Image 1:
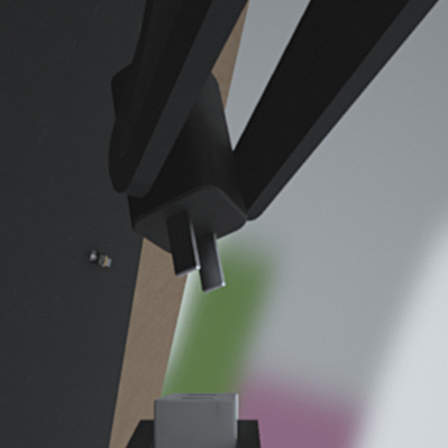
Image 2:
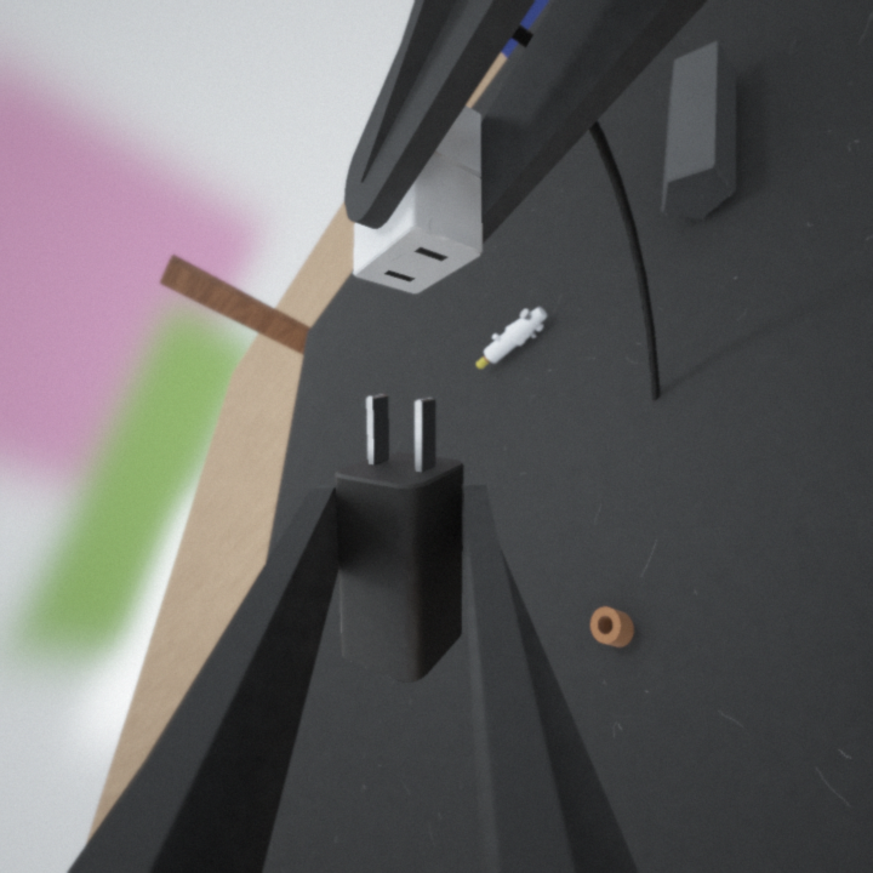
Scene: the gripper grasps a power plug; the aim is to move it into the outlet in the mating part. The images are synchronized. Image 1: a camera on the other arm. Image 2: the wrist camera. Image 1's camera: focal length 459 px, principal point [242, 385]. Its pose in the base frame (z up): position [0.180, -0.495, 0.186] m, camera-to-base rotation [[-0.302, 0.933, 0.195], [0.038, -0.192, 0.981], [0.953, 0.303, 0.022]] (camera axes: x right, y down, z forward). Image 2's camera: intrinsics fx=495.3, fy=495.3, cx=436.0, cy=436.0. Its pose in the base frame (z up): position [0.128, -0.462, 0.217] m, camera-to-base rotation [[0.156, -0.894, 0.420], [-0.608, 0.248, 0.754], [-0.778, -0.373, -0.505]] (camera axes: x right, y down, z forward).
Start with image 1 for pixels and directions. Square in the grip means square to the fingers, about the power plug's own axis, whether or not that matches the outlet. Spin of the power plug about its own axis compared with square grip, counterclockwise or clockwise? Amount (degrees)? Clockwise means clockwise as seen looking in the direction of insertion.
29 degrees counterclockwise

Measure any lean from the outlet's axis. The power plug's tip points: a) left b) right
b

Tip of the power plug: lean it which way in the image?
Left

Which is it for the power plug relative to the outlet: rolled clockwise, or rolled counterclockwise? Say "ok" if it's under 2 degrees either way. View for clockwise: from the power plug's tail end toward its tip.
clockwise

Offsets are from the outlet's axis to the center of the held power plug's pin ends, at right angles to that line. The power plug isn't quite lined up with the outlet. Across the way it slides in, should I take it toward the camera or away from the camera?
toward

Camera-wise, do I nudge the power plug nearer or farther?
nearer

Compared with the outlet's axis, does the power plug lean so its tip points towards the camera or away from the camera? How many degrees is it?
16 degrees towards

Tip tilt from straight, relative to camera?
16° toward the camera.
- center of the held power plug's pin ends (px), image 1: [201, 281]
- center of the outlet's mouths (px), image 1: [200, 396]
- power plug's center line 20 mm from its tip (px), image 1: [188, 211]
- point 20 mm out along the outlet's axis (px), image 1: [199, 313]
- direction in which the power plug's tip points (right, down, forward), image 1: [0.18, 0.96, -0.22]
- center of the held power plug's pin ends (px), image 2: [401, 397]
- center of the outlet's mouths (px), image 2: [414, 265]
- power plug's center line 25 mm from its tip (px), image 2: [402, 504]
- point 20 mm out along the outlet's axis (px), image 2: [414, 353]
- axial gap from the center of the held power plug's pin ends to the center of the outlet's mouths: 29 mm
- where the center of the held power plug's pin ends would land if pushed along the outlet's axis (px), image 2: [402, 274]
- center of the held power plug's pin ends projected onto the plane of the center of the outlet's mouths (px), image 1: [201, 394]

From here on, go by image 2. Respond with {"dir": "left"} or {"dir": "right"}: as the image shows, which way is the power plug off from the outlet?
{"dir": "left"}
